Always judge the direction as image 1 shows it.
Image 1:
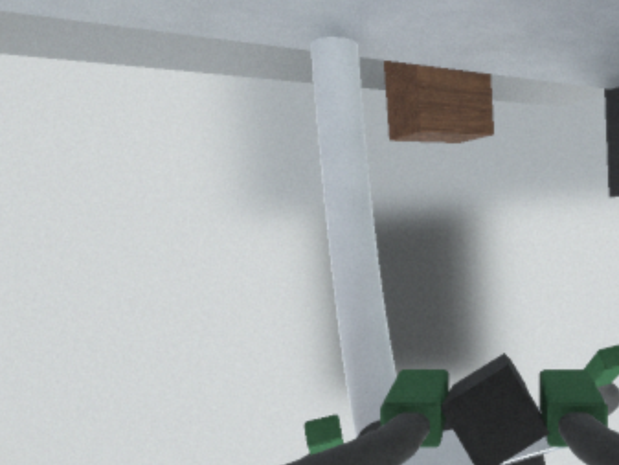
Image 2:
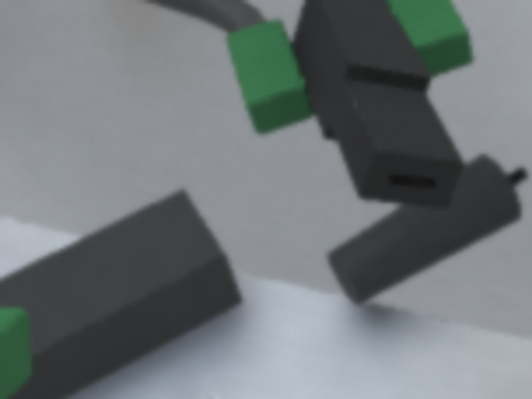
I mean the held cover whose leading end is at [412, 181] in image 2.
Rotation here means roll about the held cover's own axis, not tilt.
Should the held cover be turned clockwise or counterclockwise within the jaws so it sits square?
Clockwise
